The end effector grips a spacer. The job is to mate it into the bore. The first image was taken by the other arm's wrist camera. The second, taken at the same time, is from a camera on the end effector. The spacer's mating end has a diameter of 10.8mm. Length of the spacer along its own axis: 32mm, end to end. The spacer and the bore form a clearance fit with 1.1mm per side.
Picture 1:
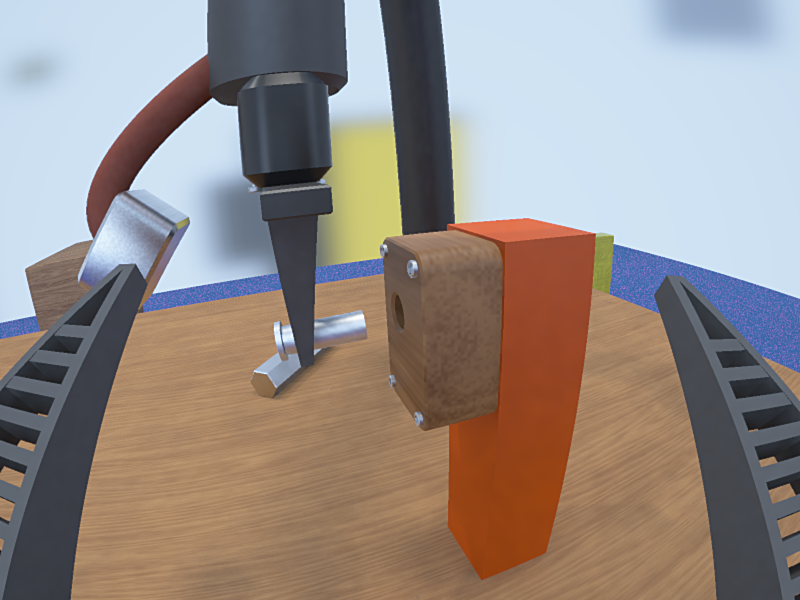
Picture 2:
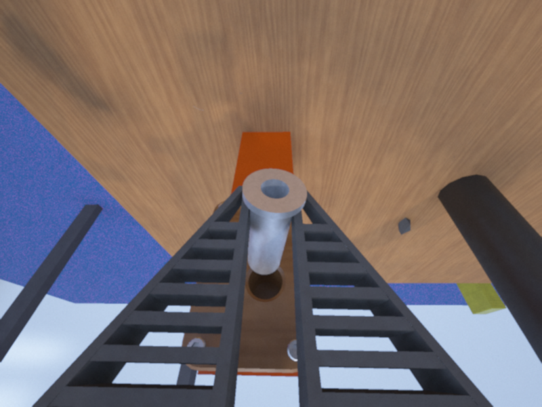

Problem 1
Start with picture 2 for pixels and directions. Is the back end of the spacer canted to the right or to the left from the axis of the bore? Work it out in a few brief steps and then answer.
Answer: Tip at (264, 259)
30 mm back along its center line: (274, 195)
If it were straight, that would be at (258, 202)
The difference has a component of 16.4 px to the right
At about 4.37 px/mm, that's 16.4 / 4.37 = 3.8 mm
Its back end leans asin(3.8 / 30) = 7° that way, so its tip points to the left
=> right
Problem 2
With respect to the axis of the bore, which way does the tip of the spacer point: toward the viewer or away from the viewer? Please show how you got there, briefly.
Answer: If it were straight, the spacer would be seen about 24° from end-on
It's seen about 29° from end-on
Its back end leans 29 - 24 = 5° away from the viewer, so its tip points toward the viewer
=> toward
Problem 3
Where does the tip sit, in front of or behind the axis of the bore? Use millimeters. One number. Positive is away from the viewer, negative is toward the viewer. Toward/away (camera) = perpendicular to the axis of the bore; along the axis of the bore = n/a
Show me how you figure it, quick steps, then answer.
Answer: Picture 2: tip at (264, 259), bore at (265, 280)
Picture 1: tip at (364, 324), bore at (397, 312)
Let g be the gap along the axis, d the offset away from picture 2's camera, and s the offset to the right in picture 2
s ≈ 0.3 mm
In picture 2 it looks 6.7 mm out along the axis: 0.32 g + 0.95 d - 0.01 s = 6.7
In picture 1 it looks 12.7 mm out along the axis: 0.96 g + 0.06 d + 0.27 s = 12.7
Solving: g = 13.0 mm, d = 2.7 mm
=> +2.7
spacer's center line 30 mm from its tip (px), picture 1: (284, 340)
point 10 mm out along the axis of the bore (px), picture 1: (371, 316)
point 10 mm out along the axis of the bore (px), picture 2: (264, 270)
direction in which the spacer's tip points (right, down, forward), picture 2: [-0.10, 0.69, 0.72]
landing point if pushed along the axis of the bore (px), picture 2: (265, 273)
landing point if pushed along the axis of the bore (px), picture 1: (397, 319)
